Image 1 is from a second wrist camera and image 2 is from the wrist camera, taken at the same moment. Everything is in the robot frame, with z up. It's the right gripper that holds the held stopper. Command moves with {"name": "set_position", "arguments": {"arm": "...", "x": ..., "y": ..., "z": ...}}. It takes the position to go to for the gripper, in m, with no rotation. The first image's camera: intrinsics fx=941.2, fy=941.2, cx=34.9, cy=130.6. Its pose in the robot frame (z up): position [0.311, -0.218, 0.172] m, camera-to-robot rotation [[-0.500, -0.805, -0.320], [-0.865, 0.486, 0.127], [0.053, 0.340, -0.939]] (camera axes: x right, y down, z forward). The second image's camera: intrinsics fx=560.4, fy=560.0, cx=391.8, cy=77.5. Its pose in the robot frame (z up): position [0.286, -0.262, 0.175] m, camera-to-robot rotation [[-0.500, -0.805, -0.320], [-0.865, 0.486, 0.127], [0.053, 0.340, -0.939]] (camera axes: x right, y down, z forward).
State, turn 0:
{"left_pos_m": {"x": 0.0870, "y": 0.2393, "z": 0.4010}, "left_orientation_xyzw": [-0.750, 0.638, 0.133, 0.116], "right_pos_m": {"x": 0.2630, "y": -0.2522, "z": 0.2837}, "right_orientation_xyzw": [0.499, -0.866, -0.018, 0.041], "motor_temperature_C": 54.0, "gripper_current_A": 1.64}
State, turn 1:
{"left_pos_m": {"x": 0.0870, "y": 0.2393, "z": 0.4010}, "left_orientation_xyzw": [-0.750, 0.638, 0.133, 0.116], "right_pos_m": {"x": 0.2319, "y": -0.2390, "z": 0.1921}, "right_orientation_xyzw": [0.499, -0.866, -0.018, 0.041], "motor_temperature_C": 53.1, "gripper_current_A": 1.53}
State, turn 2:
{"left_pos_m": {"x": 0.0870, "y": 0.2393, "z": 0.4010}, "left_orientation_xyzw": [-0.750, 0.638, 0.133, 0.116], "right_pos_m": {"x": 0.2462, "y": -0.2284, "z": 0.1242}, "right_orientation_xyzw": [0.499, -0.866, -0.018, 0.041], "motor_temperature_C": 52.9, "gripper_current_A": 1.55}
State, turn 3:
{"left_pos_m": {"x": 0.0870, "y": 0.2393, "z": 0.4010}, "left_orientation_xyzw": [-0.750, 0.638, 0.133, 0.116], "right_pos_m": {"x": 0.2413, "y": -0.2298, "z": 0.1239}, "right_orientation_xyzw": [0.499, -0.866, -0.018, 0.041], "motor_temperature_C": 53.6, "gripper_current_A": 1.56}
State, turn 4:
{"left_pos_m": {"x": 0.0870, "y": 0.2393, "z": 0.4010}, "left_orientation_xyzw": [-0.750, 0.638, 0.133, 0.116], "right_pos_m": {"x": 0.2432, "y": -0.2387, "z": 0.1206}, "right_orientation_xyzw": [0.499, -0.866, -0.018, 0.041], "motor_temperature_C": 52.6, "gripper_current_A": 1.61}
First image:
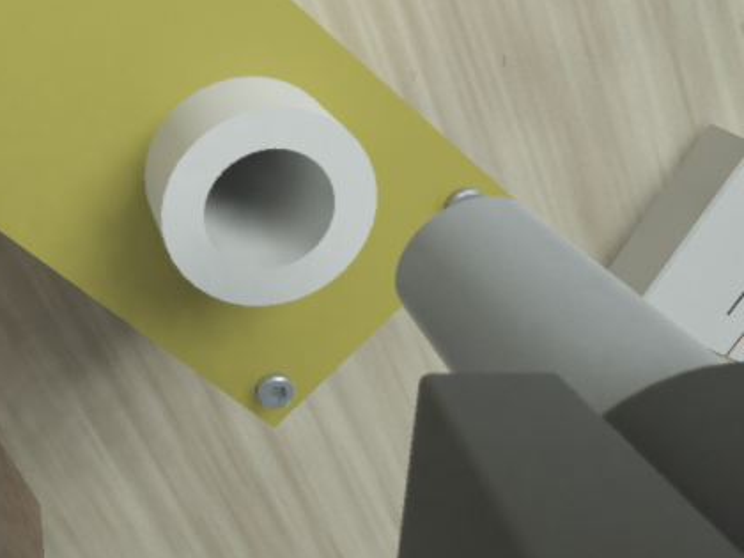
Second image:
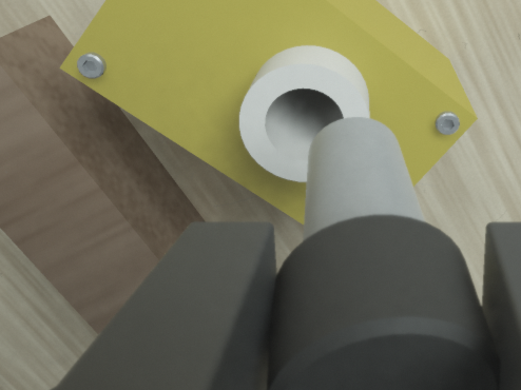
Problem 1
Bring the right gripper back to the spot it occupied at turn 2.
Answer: {"name": "set_position", "arguments": {"arm": "right", "x": 0.2462, "y": -0.2284, "z": 0.1242}}
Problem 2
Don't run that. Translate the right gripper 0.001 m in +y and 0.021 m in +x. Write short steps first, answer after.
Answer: Now at {"x": 0.2432, "y": -0.2387, "z": 0.1206}
Move by {"x": 0.0210, "y": 0.0010, "z": 0.0000}
x: 0.2432 + 0.0210 = 0.2642
y: -0.2387 + 0.0010 = -0.2377
z: 0.1206 + 0.0000 = 0.1206
Final answer: {"name": "set_position", "arguments": {"arm": "right", "x": 0.2642, "y": -0.2377, "z": 0.1206}}
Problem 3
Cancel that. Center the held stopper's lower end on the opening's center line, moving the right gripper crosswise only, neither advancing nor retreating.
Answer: {"name": "set_position", "arguments": {"arm": "right", "x": 0.2427, "y": -0.2253, "z": 0.1206}}
